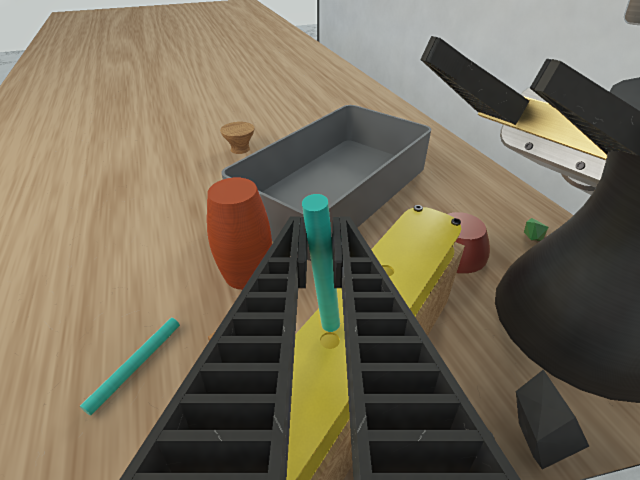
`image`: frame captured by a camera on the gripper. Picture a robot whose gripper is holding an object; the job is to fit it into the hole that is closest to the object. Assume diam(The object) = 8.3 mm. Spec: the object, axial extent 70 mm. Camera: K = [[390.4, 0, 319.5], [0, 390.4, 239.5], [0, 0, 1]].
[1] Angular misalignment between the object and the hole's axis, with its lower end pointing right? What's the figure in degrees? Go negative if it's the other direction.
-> 5
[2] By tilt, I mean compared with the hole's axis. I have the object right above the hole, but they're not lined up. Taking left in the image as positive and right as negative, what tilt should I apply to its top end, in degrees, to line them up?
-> -5°
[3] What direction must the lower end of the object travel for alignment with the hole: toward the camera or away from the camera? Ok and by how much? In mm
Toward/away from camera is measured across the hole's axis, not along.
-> toward, 5.6 mm
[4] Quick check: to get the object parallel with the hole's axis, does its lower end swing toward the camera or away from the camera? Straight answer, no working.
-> toward
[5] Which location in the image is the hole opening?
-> (329, 340)
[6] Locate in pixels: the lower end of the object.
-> (330, 323)
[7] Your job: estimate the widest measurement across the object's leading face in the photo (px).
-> 19 px
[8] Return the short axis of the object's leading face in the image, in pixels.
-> 16 px
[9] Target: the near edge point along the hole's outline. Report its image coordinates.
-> (329, 348)
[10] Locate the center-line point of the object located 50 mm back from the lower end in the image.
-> (320, 245)
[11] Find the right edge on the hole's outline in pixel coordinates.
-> (339, 340)
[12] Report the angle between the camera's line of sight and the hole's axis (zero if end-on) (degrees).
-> 35°
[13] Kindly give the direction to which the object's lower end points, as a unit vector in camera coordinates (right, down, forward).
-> [0.09, 0.70, 0.71]
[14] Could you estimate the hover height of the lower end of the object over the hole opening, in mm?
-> 4.4 mm
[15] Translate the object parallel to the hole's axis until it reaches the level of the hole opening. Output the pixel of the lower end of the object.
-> (330, 329)
